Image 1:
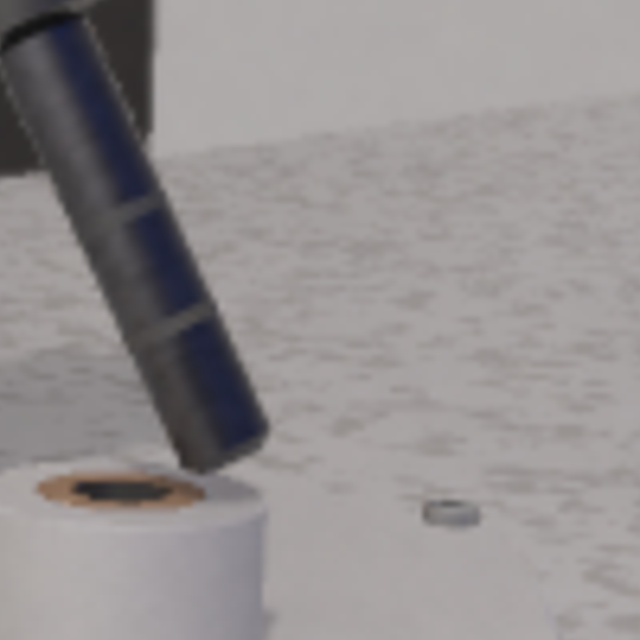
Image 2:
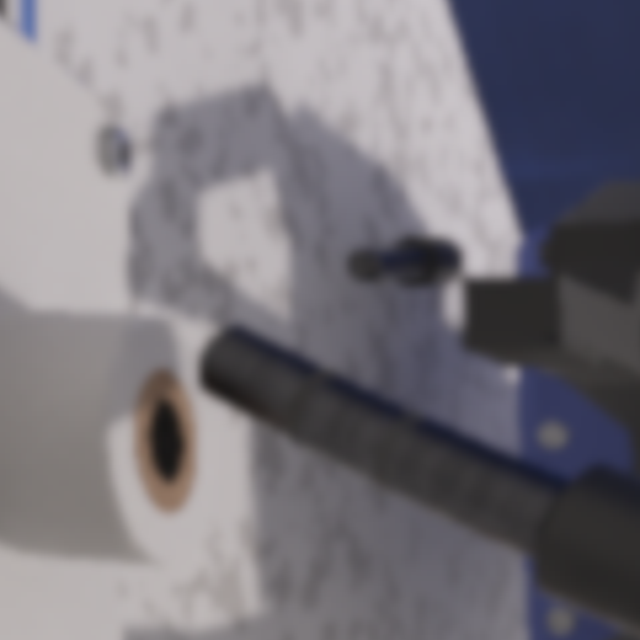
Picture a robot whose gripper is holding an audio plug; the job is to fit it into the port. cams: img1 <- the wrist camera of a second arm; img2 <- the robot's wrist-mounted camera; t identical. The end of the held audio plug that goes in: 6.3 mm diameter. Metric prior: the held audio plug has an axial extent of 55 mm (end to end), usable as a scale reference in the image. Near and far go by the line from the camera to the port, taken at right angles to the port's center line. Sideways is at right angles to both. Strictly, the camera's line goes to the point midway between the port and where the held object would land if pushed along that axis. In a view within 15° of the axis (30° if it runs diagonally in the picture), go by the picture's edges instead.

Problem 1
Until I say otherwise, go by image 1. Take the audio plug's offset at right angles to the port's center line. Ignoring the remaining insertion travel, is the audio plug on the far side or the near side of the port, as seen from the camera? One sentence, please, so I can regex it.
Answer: It is on the near side.

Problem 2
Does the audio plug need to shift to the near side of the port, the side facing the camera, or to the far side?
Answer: far

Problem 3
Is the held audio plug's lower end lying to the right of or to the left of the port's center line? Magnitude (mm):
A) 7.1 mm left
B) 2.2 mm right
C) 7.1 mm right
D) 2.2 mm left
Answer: C

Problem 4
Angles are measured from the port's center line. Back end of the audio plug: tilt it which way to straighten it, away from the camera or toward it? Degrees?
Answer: Toward the camera, 9°

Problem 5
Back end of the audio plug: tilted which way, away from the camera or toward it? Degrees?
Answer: Away from the camera, 9°

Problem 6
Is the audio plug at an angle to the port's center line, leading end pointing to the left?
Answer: no

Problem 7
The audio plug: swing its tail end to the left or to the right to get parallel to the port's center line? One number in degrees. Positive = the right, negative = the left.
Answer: +27
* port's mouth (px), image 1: (120, 491)
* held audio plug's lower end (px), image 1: (232, 461)
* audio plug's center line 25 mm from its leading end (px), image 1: (67, 99)
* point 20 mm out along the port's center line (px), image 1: (132, 181)
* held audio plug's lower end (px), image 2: (216, 355)
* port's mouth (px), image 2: (166, 441)
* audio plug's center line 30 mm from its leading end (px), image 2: (575, 528)
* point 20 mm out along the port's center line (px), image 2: (439, 444)
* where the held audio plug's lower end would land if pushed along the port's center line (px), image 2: (180, 354)
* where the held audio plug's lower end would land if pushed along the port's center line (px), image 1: (230, 504)

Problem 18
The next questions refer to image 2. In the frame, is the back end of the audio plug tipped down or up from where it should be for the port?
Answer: down

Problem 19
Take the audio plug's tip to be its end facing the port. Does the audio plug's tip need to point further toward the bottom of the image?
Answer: Yes

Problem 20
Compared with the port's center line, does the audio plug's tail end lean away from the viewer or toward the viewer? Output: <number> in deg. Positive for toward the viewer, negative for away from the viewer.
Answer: +13

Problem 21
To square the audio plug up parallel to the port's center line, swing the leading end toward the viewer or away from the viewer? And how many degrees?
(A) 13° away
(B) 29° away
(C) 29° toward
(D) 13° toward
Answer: D
